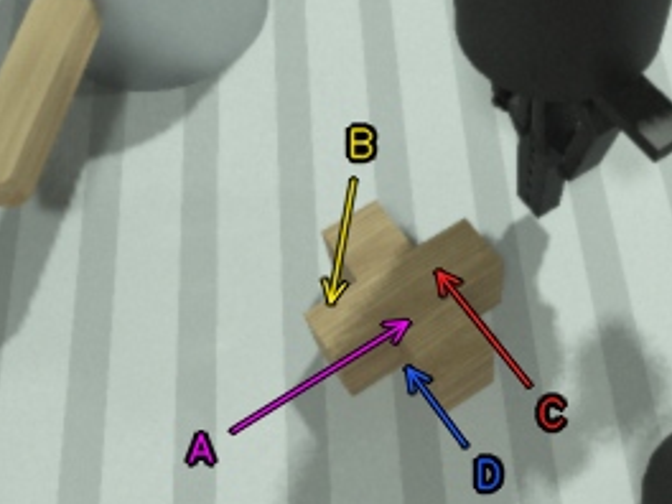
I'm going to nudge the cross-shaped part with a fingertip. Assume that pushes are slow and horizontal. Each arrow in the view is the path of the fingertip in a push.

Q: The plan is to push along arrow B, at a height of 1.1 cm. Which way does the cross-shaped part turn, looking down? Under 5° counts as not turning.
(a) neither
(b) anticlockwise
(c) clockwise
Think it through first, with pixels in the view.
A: The push goes from (353, 179) to (331, 302).
In the view, it goes mostly down.
The center of mass is at (408, 307). Projected to the push's height, it's at (409, 314).
The push's line passes left of the center of mass.
Pushing down, left of the center of mass, turns it counterclockwise.
Answer: b
